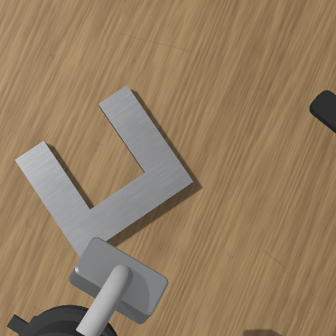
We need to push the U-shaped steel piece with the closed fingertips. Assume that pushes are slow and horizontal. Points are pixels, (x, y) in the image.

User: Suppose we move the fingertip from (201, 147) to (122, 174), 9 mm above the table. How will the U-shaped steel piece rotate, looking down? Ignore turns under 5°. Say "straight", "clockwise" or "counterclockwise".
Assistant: straight

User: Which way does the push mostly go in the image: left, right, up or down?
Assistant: left
